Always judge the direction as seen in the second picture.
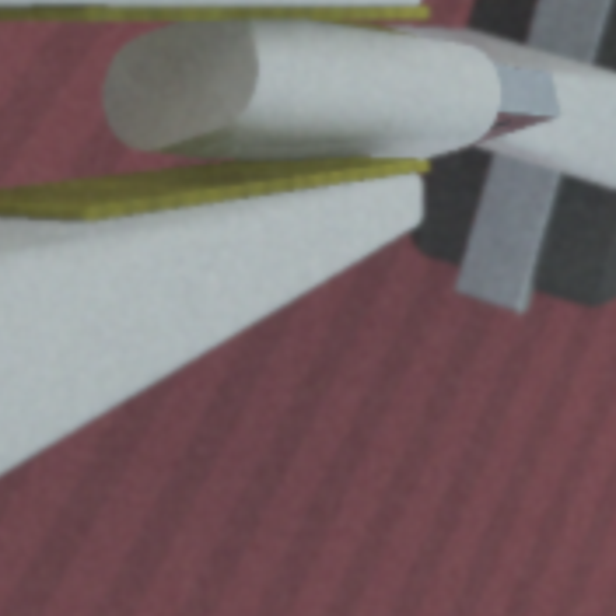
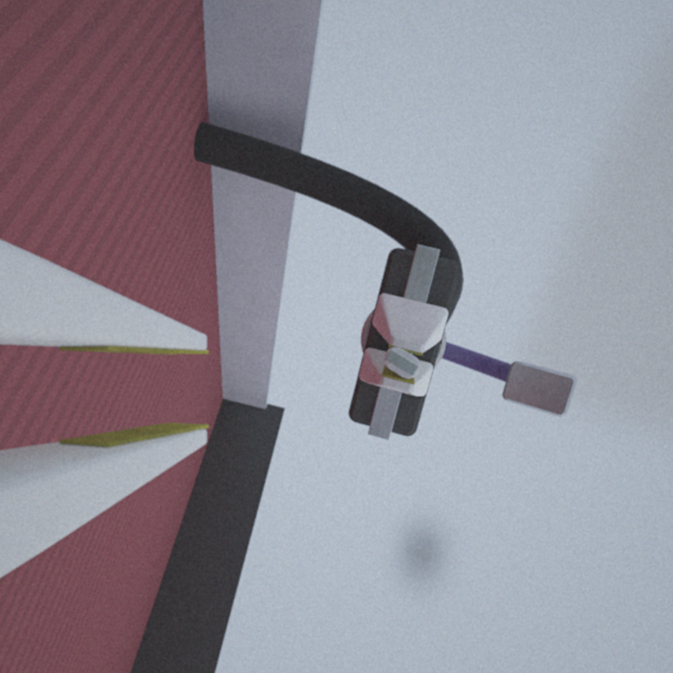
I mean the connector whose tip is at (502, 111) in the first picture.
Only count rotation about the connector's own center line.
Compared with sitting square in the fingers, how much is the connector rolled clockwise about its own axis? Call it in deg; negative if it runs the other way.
+17.1
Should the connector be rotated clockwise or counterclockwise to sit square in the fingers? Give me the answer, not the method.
counterclockwise
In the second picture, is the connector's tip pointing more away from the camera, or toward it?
toward
